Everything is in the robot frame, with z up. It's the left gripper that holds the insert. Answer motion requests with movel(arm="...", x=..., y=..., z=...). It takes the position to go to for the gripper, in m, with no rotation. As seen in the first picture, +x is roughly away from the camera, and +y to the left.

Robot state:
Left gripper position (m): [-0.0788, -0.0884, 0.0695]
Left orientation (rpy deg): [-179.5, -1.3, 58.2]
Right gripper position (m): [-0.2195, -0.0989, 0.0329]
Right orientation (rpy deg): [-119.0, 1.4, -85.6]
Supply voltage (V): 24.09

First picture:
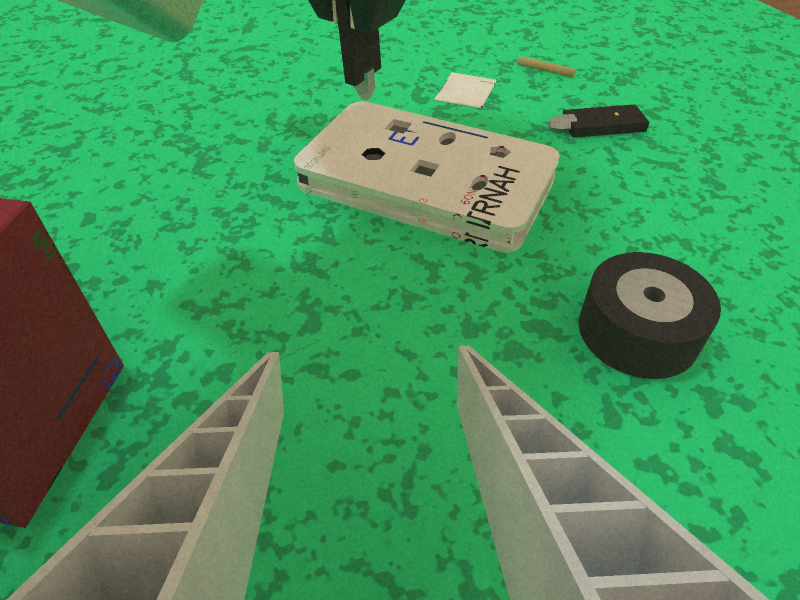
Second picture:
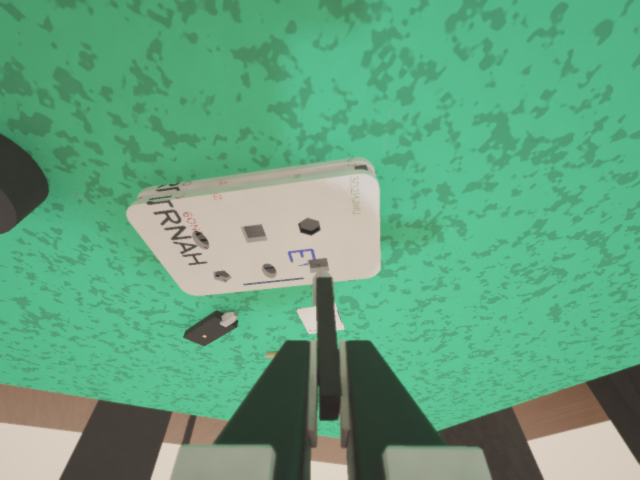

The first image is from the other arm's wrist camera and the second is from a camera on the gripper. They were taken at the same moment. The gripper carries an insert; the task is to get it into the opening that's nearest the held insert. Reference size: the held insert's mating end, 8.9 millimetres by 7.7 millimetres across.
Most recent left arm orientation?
[-179.5, -1.3, 58.2]

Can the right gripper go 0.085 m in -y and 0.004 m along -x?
movel(arm="right", x=-0.2235, y=-0.1839, z=0.0329)
